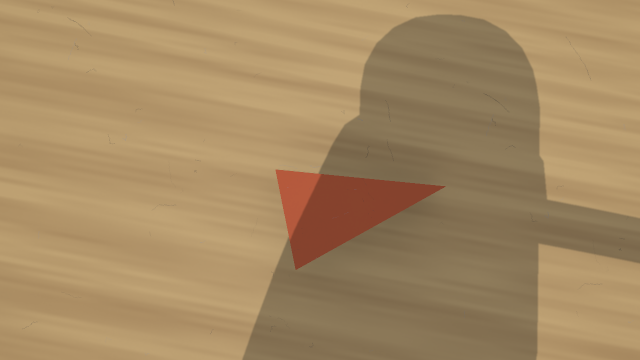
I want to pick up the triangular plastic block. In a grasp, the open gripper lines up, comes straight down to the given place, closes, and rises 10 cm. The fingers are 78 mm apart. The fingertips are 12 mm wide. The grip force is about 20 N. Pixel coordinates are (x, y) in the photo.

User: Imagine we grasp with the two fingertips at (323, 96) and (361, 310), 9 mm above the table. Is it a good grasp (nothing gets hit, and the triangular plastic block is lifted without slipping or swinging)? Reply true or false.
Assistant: true
